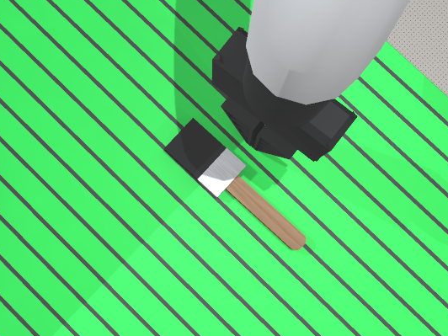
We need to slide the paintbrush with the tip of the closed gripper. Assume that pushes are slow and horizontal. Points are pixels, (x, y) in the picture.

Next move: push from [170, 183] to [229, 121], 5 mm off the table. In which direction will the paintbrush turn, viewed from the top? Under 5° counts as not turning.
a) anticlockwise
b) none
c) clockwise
c
